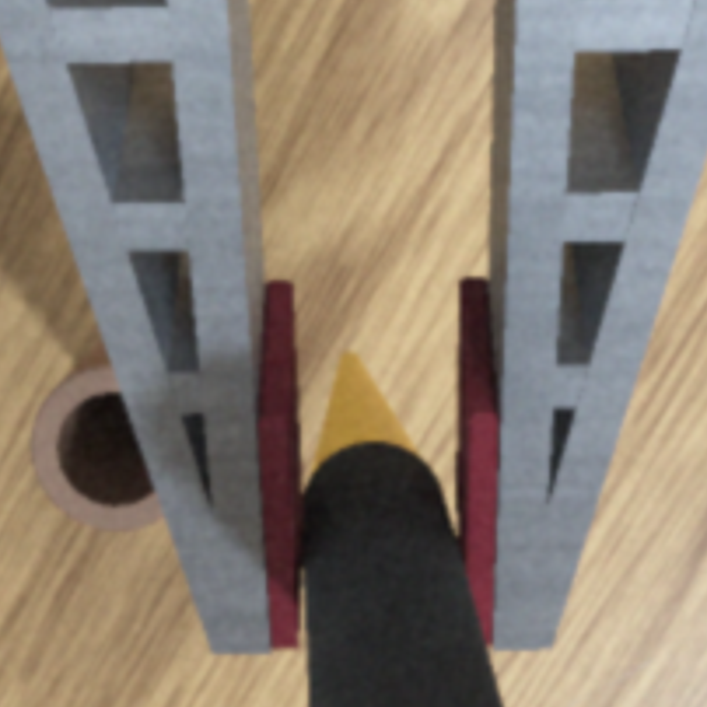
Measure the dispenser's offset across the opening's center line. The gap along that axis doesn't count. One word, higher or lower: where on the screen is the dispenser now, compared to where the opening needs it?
higher
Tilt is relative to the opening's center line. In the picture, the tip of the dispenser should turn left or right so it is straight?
right
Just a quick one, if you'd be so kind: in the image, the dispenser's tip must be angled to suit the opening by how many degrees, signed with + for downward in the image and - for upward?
+4°
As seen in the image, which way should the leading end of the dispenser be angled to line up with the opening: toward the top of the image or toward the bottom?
bottom
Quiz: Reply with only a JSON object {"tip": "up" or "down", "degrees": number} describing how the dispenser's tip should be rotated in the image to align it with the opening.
{"tip": "down", "degrees": 4}
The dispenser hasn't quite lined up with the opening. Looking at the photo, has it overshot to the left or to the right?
It has overshot to the right.
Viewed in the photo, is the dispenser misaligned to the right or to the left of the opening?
Right
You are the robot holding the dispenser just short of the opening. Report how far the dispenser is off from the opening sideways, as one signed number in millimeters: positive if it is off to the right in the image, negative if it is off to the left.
+25.5 mm
